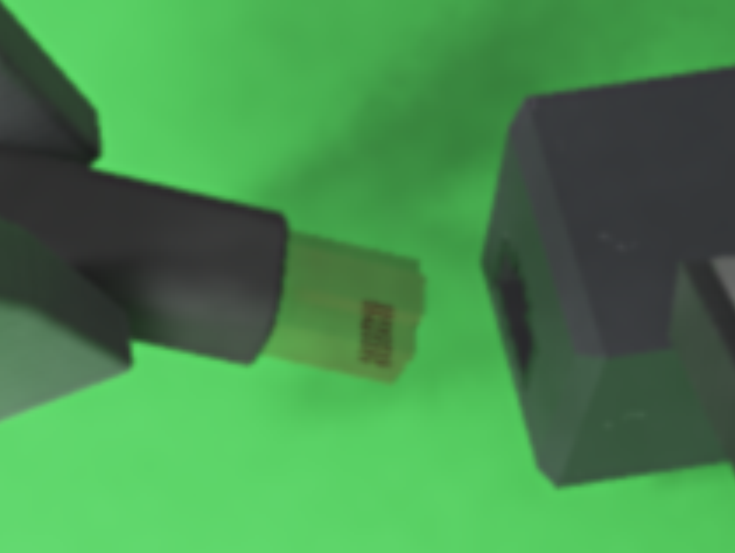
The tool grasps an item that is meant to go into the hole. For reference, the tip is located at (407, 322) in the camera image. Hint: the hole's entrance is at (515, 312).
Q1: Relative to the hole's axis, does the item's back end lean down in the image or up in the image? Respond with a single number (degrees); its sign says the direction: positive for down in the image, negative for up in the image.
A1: -21
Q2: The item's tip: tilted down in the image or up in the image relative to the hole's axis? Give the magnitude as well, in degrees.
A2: 21° down
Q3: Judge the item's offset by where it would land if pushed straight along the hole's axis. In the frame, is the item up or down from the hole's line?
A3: It's up from the line in the frame.
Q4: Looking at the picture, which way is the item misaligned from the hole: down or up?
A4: Up
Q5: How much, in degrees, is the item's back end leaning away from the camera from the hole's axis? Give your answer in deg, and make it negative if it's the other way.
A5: -8
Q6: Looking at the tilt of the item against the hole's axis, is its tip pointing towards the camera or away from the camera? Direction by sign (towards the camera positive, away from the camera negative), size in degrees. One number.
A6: -8
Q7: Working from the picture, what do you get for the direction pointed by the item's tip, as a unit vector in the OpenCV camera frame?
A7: [0.96, 0.20, 0.17]
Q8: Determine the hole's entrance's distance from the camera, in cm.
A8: 16.2 cm
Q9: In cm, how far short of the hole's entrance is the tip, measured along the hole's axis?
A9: 1.1 cm
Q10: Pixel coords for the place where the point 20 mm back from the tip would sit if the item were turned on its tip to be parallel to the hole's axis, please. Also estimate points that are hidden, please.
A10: (218, 351)
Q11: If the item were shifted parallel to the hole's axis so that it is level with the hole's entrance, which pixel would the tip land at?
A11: (513, 306)
